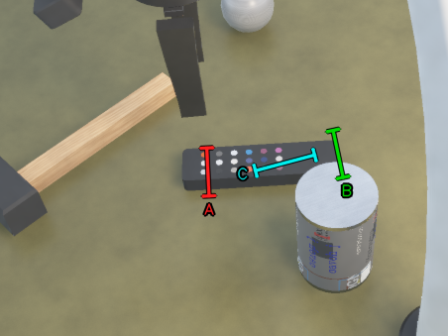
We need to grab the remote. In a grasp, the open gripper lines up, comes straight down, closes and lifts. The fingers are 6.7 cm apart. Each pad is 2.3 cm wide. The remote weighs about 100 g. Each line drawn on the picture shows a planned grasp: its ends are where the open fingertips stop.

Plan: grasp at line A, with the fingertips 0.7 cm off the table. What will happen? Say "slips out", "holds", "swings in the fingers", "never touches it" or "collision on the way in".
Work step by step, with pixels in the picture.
Open fingertips: (206, 147) and (209, 195)
Way in: clear.
The fingers overlap it by 1.1 cm from their tips.
Width at the pads: 4.4 cm
Once gripped, the pads press on it head-on.
Weight: about 100 g
Center of mass: (260, 165), 5.7 cm horizontally from the middle of where it's gripped
The pads can hold that.
Answer: holds
